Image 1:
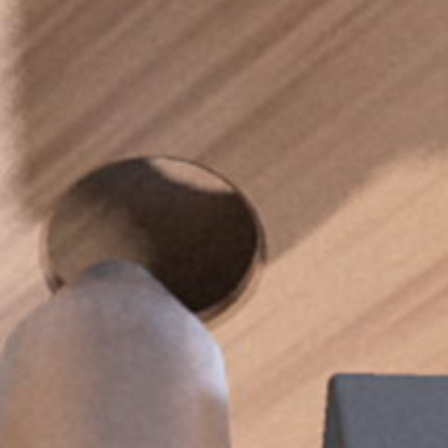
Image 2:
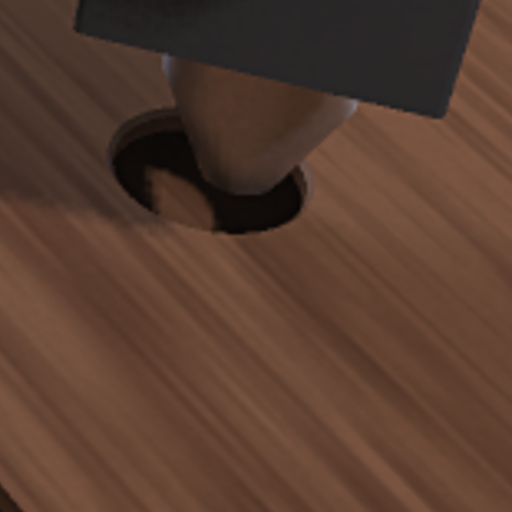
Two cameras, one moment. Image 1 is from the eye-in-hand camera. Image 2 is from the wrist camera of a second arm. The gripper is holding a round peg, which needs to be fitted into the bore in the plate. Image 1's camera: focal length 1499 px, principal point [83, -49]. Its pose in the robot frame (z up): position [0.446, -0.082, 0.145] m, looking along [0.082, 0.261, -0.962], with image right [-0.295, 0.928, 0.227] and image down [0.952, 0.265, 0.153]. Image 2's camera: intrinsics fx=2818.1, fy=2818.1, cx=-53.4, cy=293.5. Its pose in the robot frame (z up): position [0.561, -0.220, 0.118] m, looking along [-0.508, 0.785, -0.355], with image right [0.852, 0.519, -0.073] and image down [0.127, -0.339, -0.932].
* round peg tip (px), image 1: [114, 294]
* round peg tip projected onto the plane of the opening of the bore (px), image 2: [232, 193]
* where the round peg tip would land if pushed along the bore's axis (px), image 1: [115, 275]
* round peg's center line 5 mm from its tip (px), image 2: [252, 114]
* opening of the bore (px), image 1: [152, 253]
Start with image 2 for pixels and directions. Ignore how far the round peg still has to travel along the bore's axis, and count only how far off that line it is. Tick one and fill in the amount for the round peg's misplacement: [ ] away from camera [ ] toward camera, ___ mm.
Toward camera, 2.5 mm
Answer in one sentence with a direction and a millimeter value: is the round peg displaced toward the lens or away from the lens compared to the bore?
It is displaced 2.5 mm toward the lens.
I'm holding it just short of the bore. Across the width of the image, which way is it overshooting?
To the right.
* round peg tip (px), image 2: [238, 171]
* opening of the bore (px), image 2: [211, 168]
